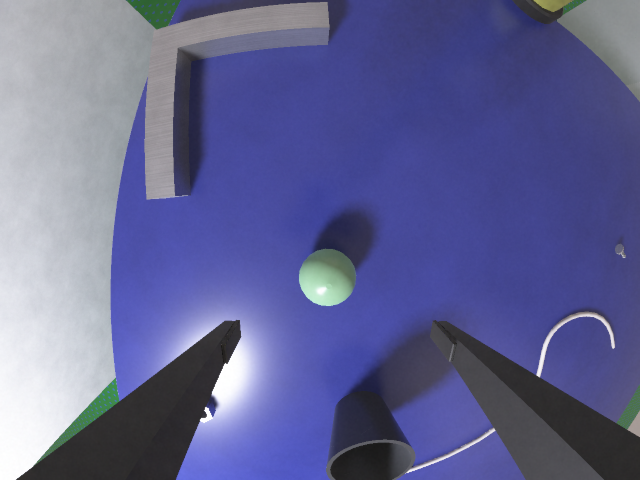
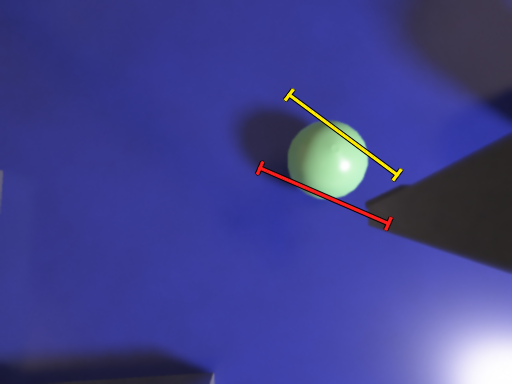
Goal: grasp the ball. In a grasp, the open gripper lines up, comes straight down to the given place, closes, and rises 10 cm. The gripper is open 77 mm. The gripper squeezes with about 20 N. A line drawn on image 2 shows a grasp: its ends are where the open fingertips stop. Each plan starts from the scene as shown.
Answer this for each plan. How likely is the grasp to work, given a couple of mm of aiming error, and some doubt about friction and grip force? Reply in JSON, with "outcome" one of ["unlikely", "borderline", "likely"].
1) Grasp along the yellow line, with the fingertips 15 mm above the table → {"outcome": "unlikely"}
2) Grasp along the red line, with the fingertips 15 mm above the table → {"outcome": "unlikely"}
